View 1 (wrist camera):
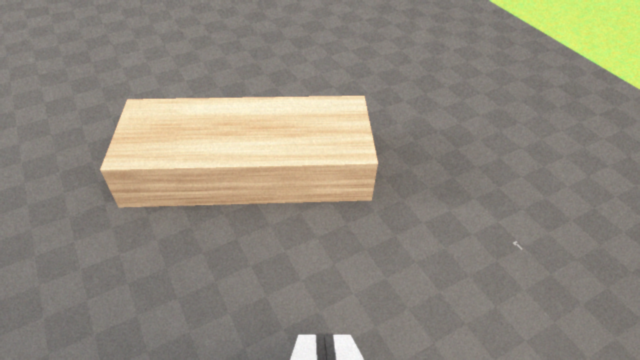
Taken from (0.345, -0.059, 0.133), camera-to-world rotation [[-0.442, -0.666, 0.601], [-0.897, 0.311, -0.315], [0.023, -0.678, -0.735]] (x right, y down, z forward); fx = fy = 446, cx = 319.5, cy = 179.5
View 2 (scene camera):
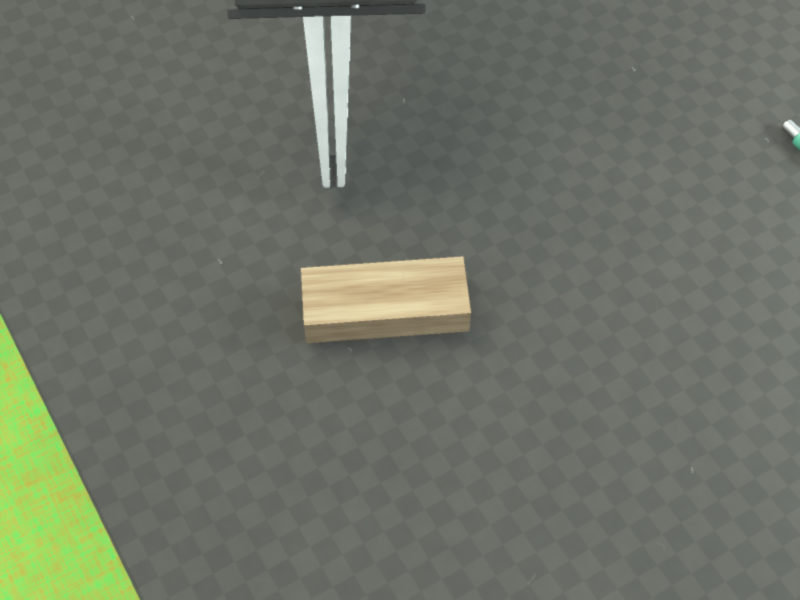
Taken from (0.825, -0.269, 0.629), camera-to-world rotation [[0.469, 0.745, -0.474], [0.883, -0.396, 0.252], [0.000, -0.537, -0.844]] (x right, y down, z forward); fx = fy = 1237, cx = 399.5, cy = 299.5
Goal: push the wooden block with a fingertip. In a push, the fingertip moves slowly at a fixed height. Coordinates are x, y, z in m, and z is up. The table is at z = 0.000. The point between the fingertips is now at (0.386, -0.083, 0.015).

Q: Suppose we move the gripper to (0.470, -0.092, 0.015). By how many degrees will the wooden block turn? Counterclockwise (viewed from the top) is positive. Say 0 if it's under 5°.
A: 0
